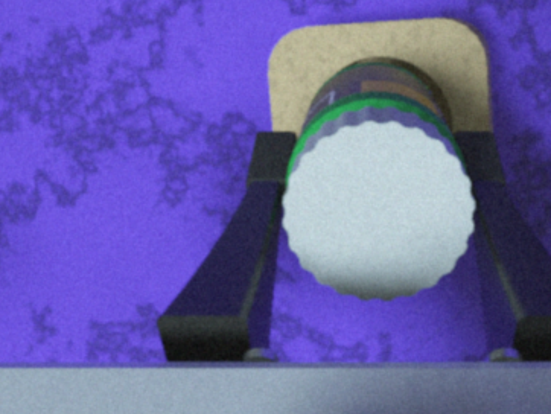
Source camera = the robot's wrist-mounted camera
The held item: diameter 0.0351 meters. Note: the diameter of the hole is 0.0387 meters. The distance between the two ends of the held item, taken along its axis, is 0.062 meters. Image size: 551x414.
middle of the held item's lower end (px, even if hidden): [373, 127]
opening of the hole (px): [381, 127]
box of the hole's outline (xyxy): [313, 56, 452, 196]
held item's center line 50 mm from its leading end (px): [377, 191]
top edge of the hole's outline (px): [381, 56]
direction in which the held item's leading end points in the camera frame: [0.00, -0.23, 0.97]
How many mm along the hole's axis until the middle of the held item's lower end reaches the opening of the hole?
Hard to tell when looking along the axis: about 0 to 14 mm. A look from the side would help.
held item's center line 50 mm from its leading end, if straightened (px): [321, 171]
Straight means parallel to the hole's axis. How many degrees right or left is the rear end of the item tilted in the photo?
12.2° right.
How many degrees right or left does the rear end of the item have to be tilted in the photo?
12.2° left.
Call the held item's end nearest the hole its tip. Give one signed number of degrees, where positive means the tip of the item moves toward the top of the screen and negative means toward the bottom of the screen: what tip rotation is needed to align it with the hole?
-4.3
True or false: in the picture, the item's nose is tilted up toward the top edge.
True
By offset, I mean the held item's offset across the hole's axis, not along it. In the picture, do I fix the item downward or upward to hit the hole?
Fix it downward in the picture.
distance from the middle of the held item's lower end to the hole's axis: 1 mm
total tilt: 12.9°
